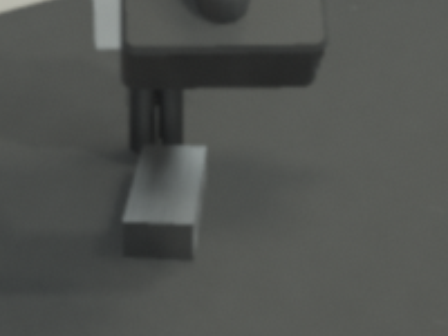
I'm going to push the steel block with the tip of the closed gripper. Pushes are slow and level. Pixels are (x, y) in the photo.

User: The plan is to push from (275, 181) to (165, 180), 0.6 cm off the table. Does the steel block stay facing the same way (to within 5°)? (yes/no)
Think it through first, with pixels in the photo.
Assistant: In the photo, it goes mostly left.
The center of mass is at (166, 199).
The push's line passes above the center of mass.
Pushing left, above the center of mass, turns it counterclockwise.
Answer: no
